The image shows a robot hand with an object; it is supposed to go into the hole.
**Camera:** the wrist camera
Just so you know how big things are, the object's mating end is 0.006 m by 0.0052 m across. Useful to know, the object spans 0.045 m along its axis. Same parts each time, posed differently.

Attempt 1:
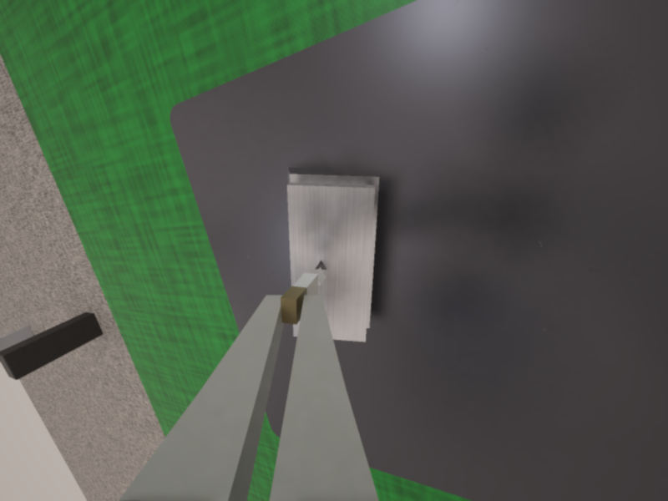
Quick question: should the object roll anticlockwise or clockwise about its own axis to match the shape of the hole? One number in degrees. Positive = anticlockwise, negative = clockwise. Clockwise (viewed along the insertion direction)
-0.9
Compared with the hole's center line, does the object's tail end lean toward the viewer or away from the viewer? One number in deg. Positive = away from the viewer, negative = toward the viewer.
-5.4
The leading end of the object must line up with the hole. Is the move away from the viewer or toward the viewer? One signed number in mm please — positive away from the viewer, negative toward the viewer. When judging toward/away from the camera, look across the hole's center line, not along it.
-2
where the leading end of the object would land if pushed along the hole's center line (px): (321, 269)
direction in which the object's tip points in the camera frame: [0.23, -0.26, 0.94]
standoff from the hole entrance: 5 mm

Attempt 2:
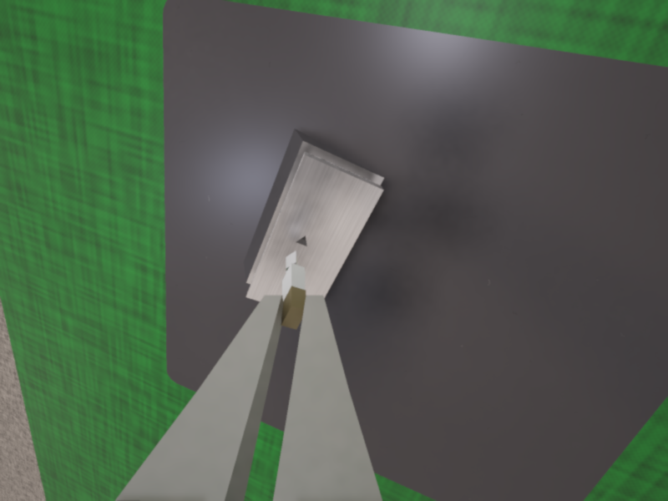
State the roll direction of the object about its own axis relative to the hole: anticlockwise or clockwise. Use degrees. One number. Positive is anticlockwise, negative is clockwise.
-1.5
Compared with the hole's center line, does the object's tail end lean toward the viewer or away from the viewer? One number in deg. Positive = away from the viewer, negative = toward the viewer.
1.1
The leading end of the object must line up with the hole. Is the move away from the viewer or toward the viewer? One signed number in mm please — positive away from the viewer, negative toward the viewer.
-3
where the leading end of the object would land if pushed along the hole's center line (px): (294, 245)
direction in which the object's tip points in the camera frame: [-0.11, -0.52, 0.85]
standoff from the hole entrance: 11 mm
